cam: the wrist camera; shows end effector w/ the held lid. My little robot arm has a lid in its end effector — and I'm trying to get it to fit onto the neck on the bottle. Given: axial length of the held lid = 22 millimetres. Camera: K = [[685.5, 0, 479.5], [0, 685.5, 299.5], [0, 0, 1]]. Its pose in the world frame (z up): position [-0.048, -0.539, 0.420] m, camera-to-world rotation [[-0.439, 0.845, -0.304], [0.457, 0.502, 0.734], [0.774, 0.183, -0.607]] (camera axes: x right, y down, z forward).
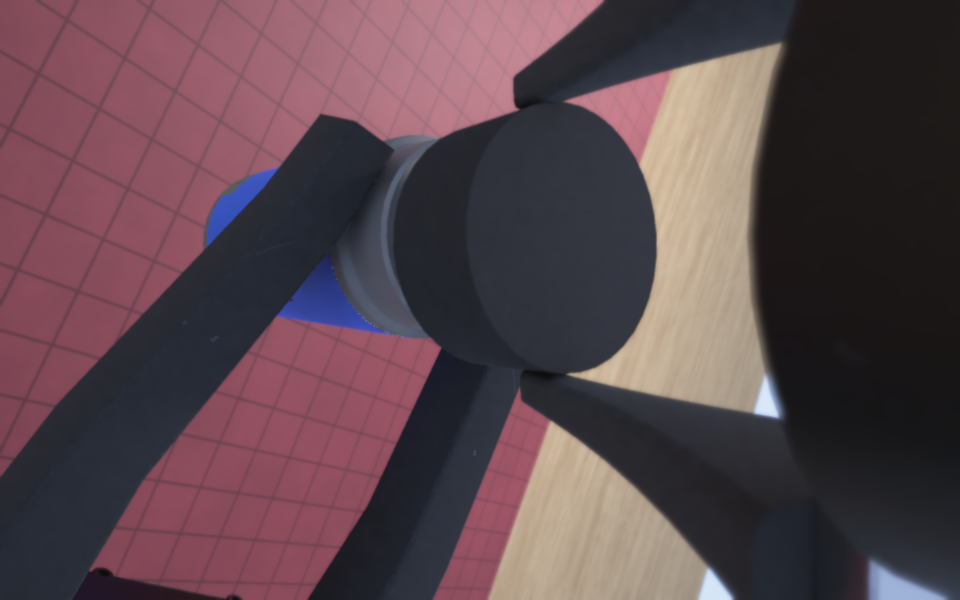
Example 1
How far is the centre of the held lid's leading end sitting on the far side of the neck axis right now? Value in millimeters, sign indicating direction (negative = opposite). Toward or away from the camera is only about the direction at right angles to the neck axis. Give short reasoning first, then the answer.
Leading end at (494, 246), neck at (468, 236)
Gap along the axis ≈ 9.5 mm
Pushed straight on, it lands at (464, 247)
Its miss has a component of 4.3 px towards the camera
Scale that way ≈ 3.76 px/mm
Offset = 4.3 / 3.76 = 1.1 mm
=> -1.1
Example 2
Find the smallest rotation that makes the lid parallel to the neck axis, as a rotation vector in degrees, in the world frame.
[-2, 2, 1]
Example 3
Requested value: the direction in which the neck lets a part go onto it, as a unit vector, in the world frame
[0.00, 0.26, -0.97]
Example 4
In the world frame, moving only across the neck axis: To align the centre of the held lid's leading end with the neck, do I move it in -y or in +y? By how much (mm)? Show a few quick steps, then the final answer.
Move down in the image ≈ -2.3 mm, along [0.80, 0.58, 0.15]
Move away from the camera ≈ 1.1 mm, along [-0.60, 0.77, 0.21]
y: -2.3 × 0.58 + 1.1 × 0.77 = -0.5 mm
=> -y, 0.5 mm
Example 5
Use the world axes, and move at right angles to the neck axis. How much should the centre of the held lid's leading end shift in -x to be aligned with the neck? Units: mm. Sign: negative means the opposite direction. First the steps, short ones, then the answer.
Move down in the image ≈ -2.3 mm, along [0.80, 0.58, 0.15]
Move away from the camera ≈ 1.1 mm, along [-0.60, 0.77, 0.21]
x: -2.3 × 0.8 + 1.1 × -0.6 = -2.5 mm
=> 2.5
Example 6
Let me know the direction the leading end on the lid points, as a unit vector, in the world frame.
[0.04, 0.29, -0.96]
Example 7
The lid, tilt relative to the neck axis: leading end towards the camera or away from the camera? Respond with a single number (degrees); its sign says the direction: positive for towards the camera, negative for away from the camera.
0
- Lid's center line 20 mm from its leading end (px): (566, 239)
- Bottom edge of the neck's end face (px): (471, 330)
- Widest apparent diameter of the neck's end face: 192 px
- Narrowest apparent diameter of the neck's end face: 150 px
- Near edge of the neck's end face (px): (386, 238)
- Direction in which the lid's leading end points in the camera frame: [-0.63, 0.00, 0.78]
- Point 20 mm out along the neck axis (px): (534, 233)
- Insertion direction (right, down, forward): [-0.63, -0.05, 0.78]
